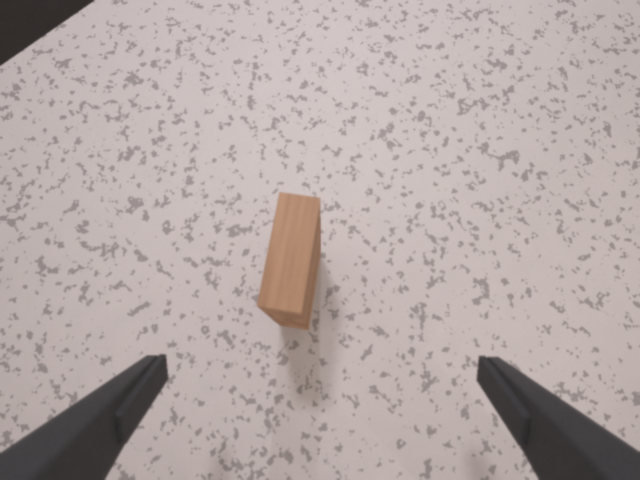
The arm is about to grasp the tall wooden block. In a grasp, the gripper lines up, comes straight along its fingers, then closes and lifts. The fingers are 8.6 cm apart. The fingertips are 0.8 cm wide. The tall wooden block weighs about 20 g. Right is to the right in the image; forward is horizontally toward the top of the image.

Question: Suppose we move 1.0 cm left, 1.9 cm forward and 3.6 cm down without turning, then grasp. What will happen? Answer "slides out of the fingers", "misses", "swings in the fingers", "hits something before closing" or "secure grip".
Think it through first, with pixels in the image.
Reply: Open fingertips: [182, 313] and [410, 314]
Their height above the table: 3.3 cm
Way in: clear.
The fingers overlap it by 1.4 cm from their tips.
Width at the pads: 1.3 cm
Once gripped, the pads press on it head-on.
Weight: about 20 g
Center of mass: [296, 273]
The pads can hold that.
Answer: secure grip

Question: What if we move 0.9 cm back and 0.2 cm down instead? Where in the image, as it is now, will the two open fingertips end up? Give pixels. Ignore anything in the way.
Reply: [167, 399] and [478, 400]

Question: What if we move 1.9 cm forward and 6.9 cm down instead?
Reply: [227, 320] and [417, 321]
